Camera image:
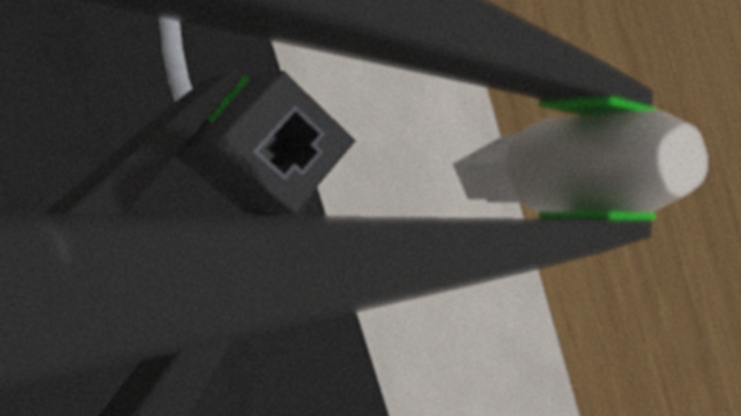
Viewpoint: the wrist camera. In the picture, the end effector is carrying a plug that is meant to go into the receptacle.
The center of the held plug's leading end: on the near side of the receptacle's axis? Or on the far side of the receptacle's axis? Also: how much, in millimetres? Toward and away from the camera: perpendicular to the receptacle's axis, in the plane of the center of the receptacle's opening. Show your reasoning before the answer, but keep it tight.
Leading end at (484, 167), receptacle at (290, 142)
Gap along the axis ≈ 66.6 mm
Pushed straight in, it lands at (287, 174)
Its miss has a component of 5.6 px to the near side
Scale that way ≈ 4.67 px/mm
Offset = 5.6 / 4.67 = 1.2 mm
=> Near side, 1.2 mm
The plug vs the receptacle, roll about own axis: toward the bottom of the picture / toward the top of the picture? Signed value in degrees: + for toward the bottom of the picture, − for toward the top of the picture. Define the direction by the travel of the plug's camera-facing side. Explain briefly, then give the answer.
Across its leading end, its midline runs from (474, 143) to (494, 190)
Matched to the receptacle, that would run from (468, 149) to (500, 184)
So it's rolled about 22° toward the top of the picture
=> -22
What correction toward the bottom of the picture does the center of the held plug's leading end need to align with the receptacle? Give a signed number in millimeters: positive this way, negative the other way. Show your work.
Leading end at (484, 167), receptacle at (290, 142)
Gap along the axis ≈ 66.6 mm
Pushed straight in, it lands at (287, 174)
Its miss has a component of 31.3 px toward the bottom of the picture
Scale that way ≈ 4.71 px/mm
Offset = 31.3 / 4.71 = 6.6 mm
=> -6.6
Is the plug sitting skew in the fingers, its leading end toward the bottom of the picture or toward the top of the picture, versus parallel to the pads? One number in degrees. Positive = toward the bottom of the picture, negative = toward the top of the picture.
0
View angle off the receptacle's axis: 27°
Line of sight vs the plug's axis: 37°
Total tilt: 0°
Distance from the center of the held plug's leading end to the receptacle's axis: 6.7 mm
